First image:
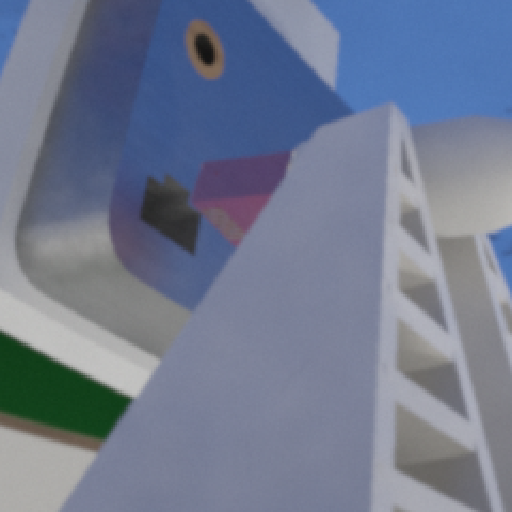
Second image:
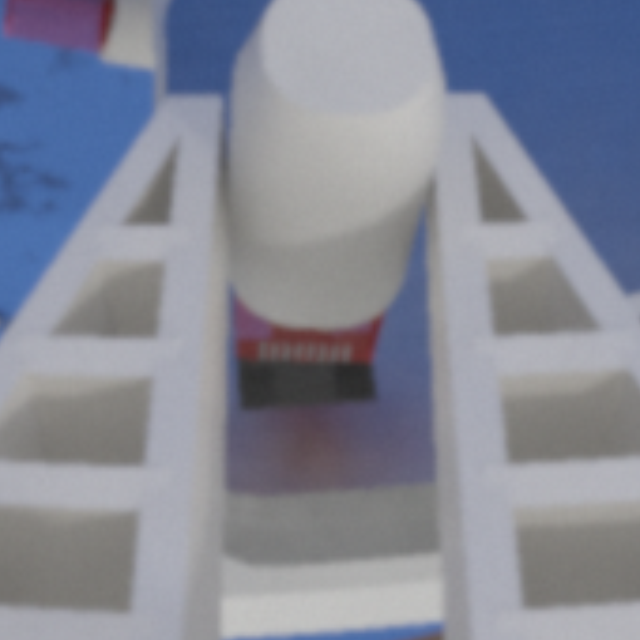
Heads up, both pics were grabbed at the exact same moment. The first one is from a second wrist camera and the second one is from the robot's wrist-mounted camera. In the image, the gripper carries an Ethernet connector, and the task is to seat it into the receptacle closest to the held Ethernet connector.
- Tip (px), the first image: [217, 205]
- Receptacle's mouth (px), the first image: [171, 216]
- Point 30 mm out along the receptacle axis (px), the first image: [349, 173]
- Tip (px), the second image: [303, 326]
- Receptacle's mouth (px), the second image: [305, 370]
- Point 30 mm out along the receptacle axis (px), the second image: [296, 196]
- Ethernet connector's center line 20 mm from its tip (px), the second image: [319, 224]
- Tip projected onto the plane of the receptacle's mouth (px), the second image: [305, 369]
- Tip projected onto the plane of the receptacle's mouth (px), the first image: [171, 215]
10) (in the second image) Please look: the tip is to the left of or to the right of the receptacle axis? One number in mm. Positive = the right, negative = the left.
0
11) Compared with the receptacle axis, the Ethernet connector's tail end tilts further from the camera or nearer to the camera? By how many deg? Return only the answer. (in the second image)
4.8° nearer
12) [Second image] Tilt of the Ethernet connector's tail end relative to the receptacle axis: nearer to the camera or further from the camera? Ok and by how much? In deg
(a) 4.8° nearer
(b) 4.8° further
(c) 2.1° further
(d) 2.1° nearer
a
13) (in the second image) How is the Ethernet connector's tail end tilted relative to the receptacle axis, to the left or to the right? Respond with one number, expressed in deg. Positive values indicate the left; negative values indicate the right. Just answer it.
-4.6
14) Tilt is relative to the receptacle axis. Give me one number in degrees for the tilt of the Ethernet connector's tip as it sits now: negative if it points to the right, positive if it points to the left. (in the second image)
+4.6°
